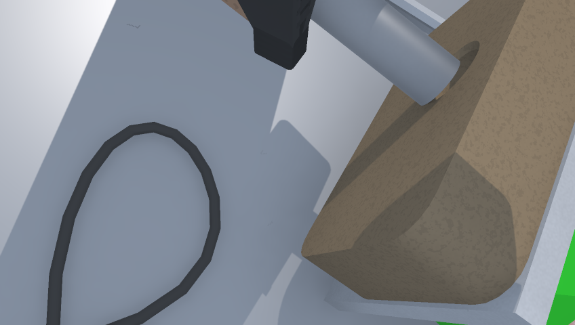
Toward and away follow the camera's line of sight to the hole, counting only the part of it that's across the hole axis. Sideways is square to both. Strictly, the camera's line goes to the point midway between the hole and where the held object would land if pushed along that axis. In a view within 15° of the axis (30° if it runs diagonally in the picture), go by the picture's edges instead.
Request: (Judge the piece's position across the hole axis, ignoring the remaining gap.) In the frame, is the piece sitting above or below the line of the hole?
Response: Below
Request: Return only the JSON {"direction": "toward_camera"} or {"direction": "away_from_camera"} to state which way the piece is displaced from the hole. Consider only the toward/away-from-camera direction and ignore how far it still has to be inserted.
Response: {"direction": "toward_camera"}
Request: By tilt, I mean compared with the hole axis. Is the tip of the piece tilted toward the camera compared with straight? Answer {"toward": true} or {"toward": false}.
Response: {"toward": true}
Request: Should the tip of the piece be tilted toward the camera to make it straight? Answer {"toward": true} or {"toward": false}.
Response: {"toward": false}
